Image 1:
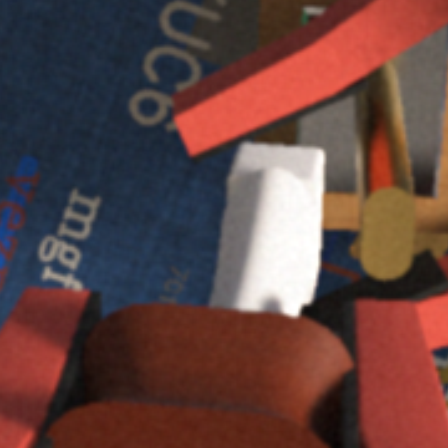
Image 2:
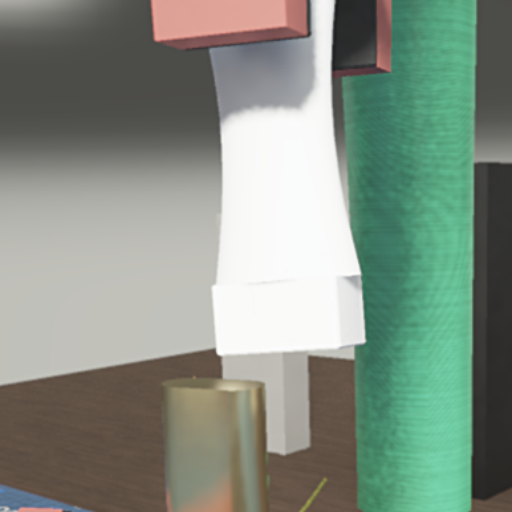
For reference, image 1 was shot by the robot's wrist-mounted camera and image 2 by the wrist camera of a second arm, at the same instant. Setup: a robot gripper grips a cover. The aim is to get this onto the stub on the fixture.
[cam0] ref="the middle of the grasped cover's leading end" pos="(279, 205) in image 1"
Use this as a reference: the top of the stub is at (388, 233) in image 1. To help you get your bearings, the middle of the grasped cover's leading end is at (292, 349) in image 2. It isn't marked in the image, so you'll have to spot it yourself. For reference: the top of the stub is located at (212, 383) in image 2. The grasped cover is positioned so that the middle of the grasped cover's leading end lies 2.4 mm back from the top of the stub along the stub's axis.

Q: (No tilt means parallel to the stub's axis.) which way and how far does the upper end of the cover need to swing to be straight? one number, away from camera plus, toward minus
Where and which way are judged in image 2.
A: -6°
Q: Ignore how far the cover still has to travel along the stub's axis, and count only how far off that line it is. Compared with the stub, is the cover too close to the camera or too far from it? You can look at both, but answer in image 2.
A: Too far
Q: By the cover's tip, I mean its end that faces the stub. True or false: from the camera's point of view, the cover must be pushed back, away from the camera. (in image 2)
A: False
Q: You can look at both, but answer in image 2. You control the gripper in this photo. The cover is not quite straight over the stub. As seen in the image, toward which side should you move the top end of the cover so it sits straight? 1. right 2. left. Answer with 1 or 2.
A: 1
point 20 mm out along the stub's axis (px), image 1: (394, 299)
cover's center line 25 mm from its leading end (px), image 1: (254, 301)
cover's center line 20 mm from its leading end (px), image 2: (282, 210)
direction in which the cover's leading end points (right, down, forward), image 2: [0.07, 1.00, 0.05]
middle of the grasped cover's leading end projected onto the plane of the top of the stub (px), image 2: (292, 366)
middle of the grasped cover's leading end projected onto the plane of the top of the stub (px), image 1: (279, 198)
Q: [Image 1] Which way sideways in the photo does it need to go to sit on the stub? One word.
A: right
